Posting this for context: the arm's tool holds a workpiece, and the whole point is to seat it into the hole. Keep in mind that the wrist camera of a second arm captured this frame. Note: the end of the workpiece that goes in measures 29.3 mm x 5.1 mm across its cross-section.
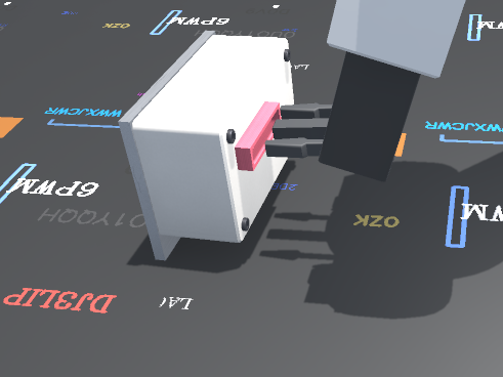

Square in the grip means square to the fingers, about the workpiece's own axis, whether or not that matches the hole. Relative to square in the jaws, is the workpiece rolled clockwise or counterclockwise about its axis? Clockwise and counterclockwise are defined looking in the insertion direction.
Counterclockwise

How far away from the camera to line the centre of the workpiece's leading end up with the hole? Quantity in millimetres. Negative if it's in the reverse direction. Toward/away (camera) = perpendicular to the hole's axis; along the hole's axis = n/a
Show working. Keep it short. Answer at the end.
Leading end at (274, 130), hole at (266, 135)
Gap along the axis ≈ 3.2 mm
Pushed straight in, it lands at (265, 129)
Its miss has a component of 1.6 px toward the camera
Scale that way ≈ 0.93 px/mm
Offset = 1.6 / 0.93 = 1.7 mm
Answer: 1.7

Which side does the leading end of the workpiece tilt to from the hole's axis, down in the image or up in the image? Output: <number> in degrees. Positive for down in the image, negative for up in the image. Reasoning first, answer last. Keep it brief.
Leading end at (274, 130)
10 mm back along its center line: (302, 129)
If it were straight, that would be at (302, 132)
The difference has a component of 2.5 px up in the image
At about 3.0 px/mm, that's 2.5 / 3.0 = 0.8 mm
Its back end leans asin(0.8 / 10) = 5° that way, so its leading end points down in the image
Answer: 5

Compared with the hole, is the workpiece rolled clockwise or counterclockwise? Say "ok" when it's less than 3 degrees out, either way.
ok

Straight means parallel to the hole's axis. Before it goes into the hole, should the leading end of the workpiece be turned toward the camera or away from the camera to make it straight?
away

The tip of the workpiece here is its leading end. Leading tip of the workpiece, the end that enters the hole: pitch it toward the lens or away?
Away
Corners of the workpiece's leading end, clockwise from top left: (281, 104), (283, 117), (267, 157), (264, 144)
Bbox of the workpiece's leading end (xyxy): [264, 104, 283, 157]
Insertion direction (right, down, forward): [-0.97, -0.10, 0.21]
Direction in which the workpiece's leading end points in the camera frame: [-0.98, -0.02, 0.18]
